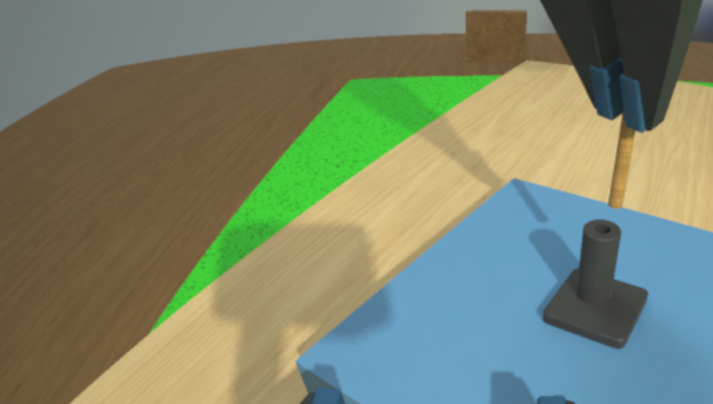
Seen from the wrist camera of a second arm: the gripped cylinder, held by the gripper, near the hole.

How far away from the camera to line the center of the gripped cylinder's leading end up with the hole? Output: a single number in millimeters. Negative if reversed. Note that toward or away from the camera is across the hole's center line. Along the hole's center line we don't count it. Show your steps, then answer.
Lower end at (615, 205), hole at (602, 229)
Gap along the axis ≈ 7.0 mm
Pushed straight in, it lands at (612, 224)
Its miss has a component of 5.9 px away from the camera
Scale that way ≈ 1.71 px/mm
Offset = 5.9 / 1.71 = 3.5 mm
Final answer: -3.5
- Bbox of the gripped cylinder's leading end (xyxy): [607, 201, 622, 208]
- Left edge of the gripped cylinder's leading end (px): (607, 204)
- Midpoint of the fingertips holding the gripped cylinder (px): (628, 117)
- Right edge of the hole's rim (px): (610, 230)
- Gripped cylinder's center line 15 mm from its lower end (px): (622, 160)
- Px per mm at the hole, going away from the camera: 1.7
